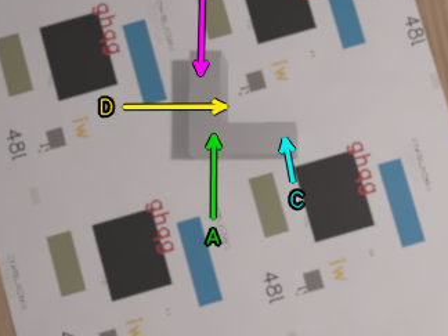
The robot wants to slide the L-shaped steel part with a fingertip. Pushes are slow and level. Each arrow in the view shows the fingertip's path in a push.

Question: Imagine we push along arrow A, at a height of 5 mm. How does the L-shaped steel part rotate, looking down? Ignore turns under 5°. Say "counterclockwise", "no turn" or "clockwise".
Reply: clockwise
